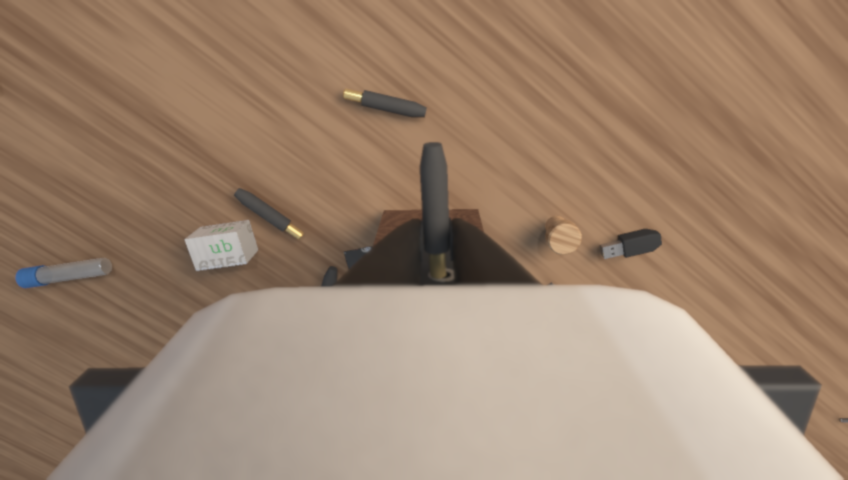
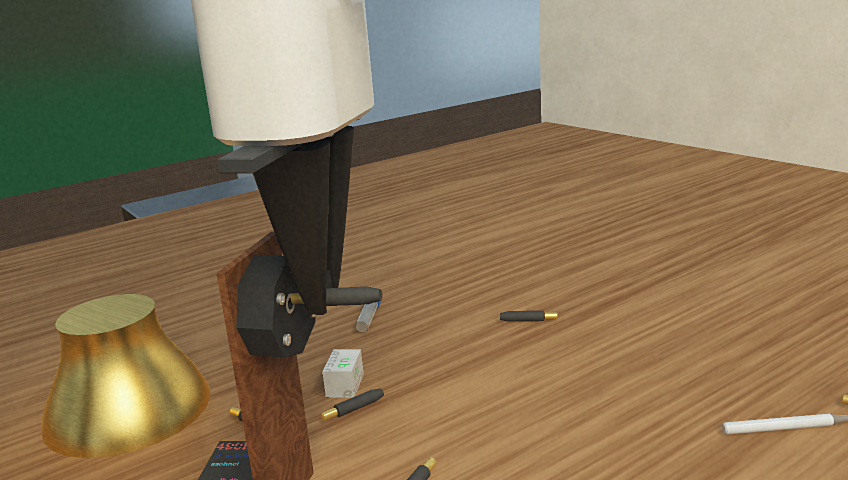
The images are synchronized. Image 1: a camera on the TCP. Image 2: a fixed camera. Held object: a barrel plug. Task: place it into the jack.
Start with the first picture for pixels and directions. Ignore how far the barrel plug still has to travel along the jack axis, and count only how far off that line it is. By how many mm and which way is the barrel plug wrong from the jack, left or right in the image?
1.6 mm left
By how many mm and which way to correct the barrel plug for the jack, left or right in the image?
1.6 mm right
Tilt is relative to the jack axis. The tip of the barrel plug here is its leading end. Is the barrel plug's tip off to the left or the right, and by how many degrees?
The right, 2°
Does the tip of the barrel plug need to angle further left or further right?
Further left
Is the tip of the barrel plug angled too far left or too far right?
Too far right
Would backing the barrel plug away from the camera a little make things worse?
No
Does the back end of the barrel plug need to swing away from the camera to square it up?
Yes
